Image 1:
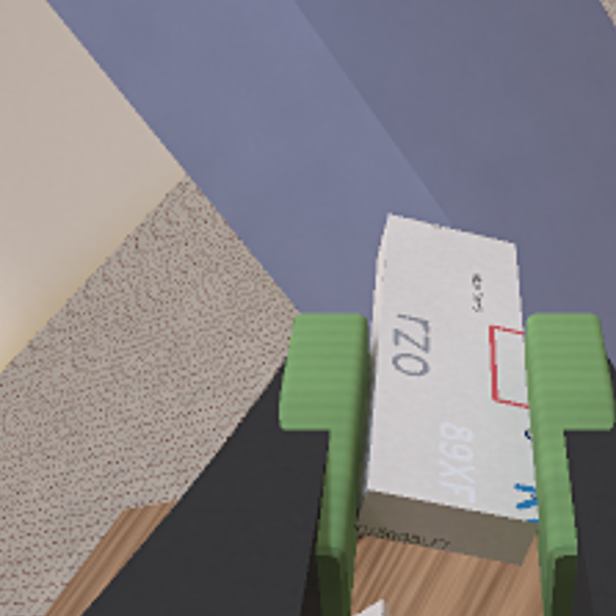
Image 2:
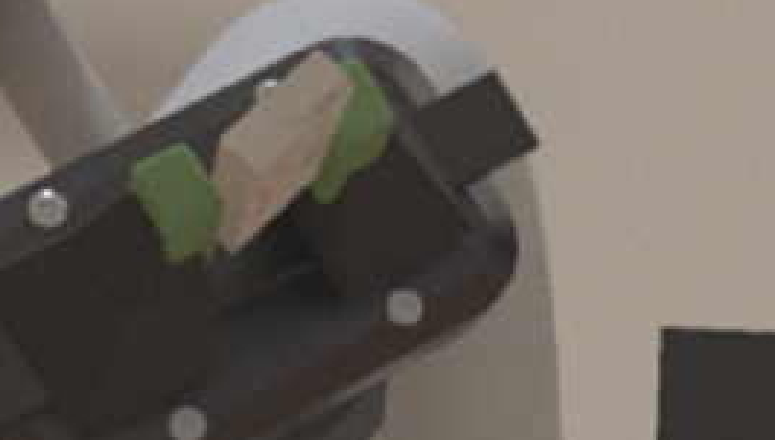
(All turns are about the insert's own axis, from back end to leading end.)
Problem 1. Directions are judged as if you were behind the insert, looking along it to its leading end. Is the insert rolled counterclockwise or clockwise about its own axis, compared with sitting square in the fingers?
clockwise
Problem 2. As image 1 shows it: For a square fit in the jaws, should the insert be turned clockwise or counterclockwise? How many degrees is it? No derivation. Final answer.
15.3 degrees counterclockwise
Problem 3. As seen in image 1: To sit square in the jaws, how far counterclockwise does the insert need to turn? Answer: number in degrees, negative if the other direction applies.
15.3
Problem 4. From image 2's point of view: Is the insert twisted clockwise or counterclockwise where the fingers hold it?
counterclockwise
